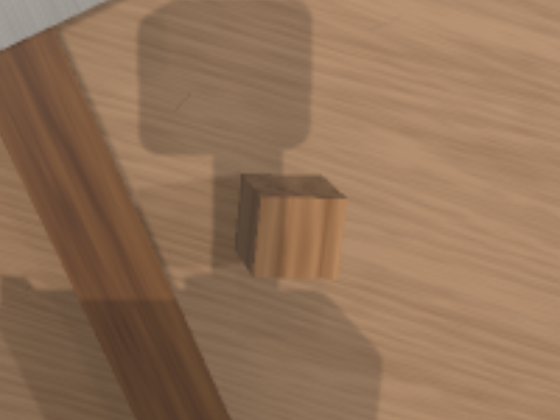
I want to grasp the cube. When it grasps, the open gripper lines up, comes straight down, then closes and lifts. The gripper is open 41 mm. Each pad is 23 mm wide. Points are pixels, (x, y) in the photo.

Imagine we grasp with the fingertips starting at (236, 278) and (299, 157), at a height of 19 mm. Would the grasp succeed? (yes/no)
yes
